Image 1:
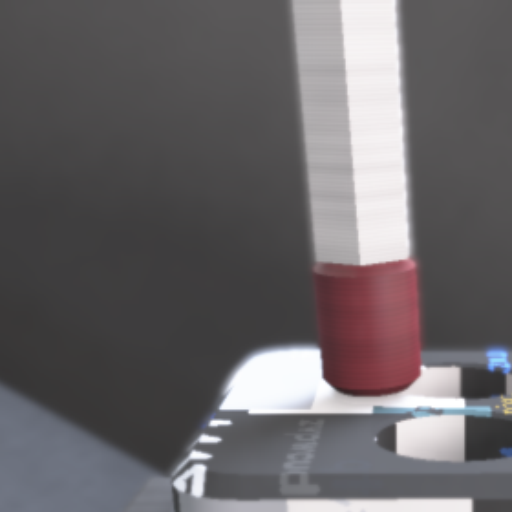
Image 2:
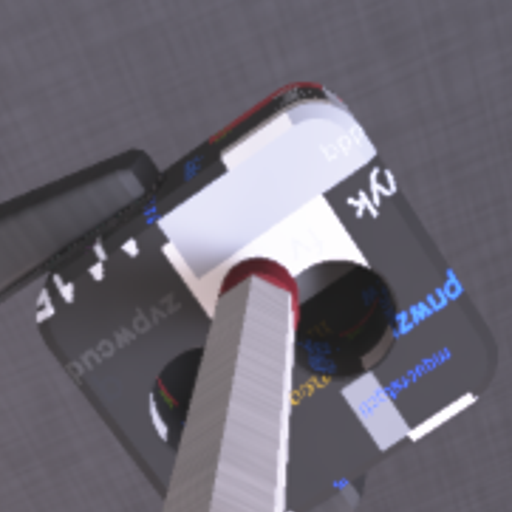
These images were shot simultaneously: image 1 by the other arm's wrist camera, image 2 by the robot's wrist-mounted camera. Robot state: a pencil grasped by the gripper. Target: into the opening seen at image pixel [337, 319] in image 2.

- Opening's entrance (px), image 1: (455, 380)
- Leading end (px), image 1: (372, 385)
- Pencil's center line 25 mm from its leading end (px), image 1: (351, 92)
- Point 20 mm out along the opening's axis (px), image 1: (454, 163)
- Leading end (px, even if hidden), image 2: (259, 294)
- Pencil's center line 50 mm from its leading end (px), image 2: (241, 409)
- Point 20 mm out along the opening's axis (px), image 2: (350, 361)
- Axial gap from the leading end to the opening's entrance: 0.0009 m
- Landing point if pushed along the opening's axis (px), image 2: (259, 293)
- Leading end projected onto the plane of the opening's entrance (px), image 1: (373, 394)
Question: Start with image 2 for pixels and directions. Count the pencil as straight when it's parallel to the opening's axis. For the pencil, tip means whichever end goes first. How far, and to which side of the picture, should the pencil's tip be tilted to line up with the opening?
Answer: 4° to the left
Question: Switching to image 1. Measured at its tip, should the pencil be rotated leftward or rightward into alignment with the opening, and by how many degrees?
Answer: Leftward, 2°
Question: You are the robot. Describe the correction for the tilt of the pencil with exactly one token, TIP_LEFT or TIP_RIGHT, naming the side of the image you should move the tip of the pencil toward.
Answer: TIP_LEFT
